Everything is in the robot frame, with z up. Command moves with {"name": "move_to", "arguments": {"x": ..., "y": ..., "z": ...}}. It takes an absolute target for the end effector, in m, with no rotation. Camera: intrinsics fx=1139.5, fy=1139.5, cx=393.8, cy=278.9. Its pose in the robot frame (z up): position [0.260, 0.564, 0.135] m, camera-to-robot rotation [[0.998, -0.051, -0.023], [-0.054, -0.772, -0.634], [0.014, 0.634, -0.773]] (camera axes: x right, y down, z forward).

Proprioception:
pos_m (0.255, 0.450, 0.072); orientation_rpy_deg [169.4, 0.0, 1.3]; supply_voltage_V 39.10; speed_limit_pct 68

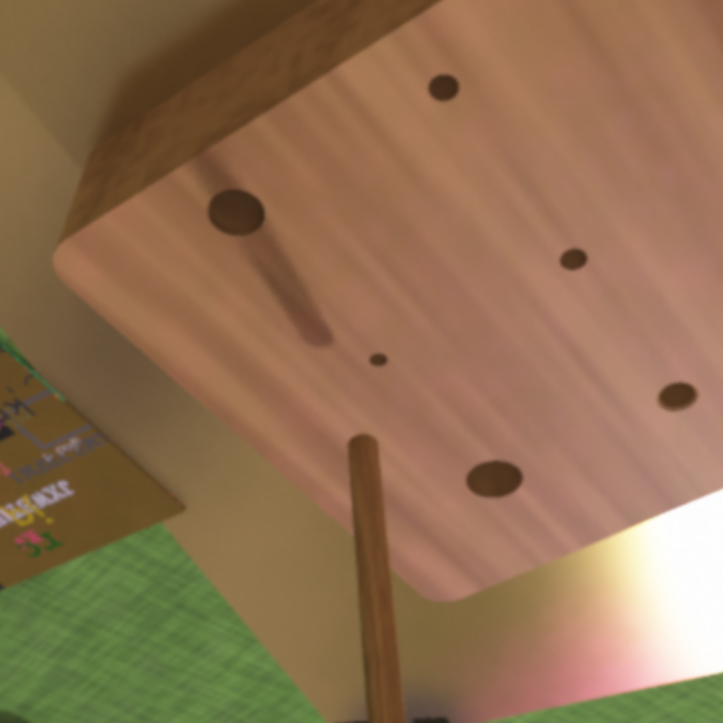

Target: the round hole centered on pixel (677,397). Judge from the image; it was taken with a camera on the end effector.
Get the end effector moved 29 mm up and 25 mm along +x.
{"name": "move_to", "arguments": {"x": 0.280, "y": 0.450, "z": 0.101}}
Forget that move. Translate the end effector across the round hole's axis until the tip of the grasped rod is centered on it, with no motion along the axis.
{"name": "move_to", "arguments": {"x": 0.299, "y": 0.448, "z": 0.072}}
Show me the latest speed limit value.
68%
